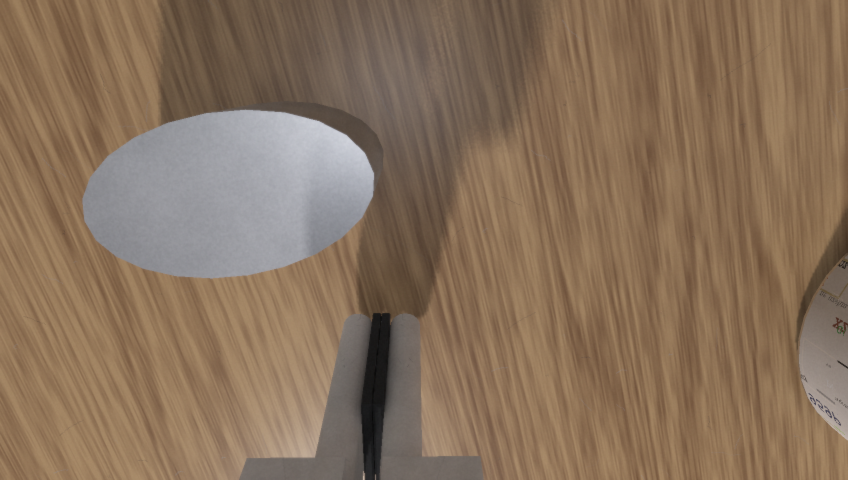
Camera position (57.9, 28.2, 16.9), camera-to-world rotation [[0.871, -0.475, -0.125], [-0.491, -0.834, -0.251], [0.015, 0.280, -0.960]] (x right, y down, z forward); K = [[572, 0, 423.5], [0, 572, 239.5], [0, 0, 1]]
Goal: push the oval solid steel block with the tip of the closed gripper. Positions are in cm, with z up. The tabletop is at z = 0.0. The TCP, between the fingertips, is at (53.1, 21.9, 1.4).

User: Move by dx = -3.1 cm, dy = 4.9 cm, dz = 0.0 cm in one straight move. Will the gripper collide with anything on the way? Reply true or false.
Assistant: true

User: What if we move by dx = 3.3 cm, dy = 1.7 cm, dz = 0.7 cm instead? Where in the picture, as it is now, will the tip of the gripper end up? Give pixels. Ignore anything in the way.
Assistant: (452, 254)

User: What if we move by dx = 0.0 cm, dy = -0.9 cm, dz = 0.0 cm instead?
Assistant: (397, 368)

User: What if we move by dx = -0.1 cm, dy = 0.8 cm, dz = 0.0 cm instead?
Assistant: (365, 327)
